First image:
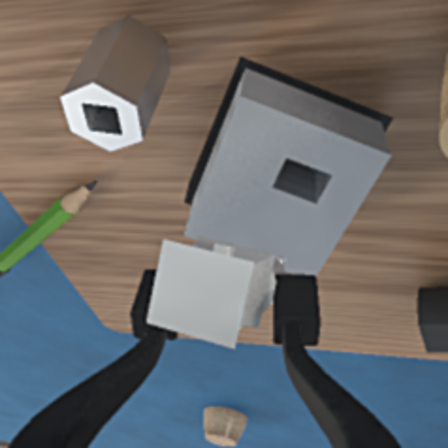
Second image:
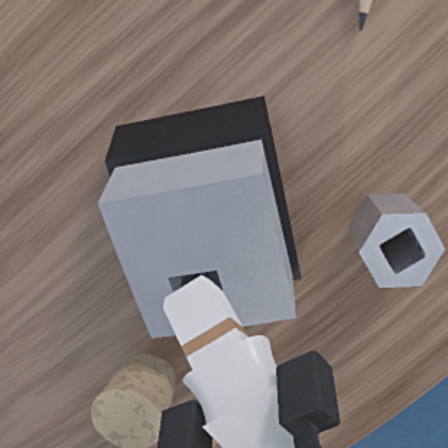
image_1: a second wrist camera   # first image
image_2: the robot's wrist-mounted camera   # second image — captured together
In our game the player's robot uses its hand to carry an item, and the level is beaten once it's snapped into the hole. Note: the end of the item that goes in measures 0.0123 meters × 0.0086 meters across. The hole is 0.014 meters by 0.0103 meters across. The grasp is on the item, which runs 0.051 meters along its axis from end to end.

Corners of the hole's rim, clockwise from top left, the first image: (286, 157), (332, 175), (316, 204), (271, 187)
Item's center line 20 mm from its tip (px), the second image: (226, 363)
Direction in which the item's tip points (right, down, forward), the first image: [0.28, -0.04, 0.96]
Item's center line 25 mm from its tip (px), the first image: (236, 277)
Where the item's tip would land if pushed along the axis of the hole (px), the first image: (264, 220)
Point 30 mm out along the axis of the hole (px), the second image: (186, 364)
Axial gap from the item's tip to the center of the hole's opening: 22.7 mm

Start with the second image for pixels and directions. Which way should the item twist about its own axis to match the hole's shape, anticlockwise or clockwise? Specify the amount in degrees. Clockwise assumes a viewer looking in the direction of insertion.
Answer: Clockwise, 14°

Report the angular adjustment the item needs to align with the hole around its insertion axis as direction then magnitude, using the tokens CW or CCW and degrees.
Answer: CW 14

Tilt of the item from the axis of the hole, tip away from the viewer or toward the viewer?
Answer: Toward

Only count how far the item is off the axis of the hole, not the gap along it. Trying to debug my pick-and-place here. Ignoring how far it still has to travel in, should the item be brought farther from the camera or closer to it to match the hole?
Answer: Farther
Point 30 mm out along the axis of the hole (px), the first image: (303, 244)

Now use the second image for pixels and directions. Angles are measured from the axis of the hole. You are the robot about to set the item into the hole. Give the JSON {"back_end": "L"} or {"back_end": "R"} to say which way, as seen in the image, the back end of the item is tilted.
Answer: {"back_end": "R"}

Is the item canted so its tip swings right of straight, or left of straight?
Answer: Left
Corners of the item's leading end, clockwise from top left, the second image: (165, 297), (201, 275), (213, 285), (178, 306)
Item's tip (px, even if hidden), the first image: (261, 267)
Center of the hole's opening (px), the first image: (301, 181)

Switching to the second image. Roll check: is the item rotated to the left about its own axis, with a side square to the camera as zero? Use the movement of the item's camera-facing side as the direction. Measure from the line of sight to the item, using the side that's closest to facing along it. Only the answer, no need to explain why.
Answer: Yes

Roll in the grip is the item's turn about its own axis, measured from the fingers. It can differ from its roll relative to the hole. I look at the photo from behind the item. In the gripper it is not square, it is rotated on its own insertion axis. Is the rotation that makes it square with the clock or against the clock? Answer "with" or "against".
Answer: against

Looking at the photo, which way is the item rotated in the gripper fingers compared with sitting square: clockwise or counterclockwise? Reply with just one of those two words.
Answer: clockwise
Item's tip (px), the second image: (189, 291)
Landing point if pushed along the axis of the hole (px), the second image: (197, 238)
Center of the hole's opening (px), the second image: (196, 288)
